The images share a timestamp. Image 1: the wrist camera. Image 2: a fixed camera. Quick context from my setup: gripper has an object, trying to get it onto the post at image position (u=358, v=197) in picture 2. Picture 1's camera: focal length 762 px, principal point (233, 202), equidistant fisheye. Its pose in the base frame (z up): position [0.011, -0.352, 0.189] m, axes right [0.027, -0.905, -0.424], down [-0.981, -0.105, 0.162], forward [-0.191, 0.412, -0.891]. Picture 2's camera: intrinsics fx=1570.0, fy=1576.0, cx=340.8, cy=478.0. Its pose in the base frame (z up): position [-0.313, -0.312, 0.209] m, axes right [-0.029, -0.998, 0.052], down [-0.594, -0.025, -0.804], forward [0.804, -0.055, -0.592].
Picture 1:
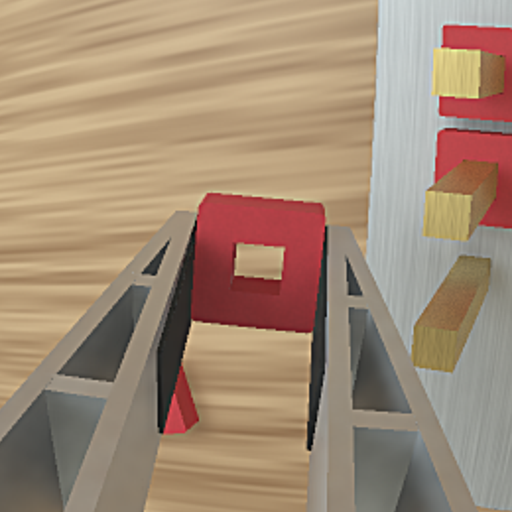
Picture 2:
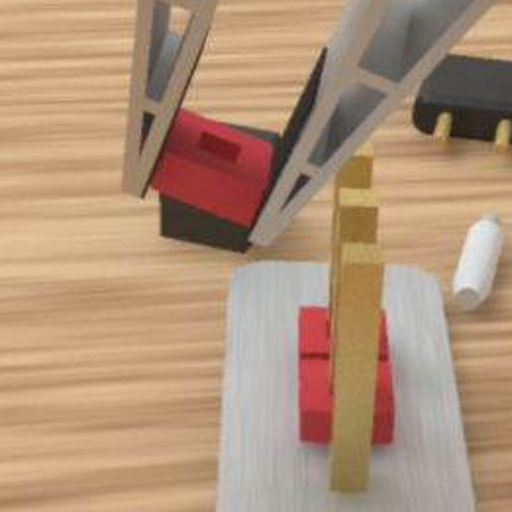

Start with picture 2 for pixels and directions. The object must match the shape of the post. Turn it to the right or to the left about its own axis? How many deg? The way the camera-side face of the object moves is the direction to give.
Right, 3°

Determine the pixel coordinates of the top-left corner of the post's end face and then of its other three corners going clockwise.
(339, 188), (376, 189), (378, 206), (340, 205)

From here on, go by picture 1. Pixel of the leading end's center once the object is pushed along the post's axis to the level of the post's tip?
(273, 247)

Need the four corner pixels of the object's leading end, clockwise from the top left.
(205, 191), (325, 203), (312, 316), (197, 304)

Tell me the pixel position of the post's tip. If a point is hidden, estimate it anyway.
(446, 216)

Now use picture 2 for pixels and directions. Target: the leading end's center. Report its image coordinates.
(205, 184)

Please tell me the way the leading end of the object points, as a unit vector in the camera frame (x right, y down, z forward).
[-0.39, 0.74, 0.56]

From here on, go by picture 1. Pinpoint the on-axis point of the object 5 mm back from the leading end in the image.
(258, 263)

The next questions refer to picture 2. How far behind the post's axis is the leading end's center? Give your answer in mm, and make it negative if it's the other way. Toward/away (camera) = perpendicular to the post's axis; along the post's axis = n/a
-10.0

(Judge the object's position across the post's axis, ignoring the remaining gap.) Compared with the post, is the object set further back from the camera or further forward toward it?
Further forward

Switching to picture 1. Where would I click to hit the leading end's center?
(259, 255)

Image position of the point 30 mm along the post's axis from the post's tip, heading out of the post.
(410, 256)

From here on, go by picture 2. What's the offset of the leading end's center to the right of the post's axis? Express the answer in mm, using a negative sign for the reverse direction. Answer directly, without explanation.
-31.5

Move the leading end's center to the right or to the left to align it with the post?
Right

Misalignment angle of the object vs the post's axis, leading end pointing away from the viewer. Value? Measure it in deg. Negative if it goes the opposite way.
1

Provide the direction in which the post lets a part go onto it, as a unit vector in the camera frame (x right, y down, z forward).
[-0.05, 0.80, 0.59]

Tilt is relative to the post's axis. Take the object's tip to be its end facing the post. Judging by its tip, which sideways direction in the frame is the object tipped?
Left

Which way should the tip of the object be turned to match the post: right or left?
Right

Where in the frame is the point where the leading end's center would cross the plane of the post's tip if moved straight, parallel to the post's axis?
(205, 213)

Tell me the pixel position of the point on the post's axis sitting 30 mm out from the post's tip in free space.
(367, 58)
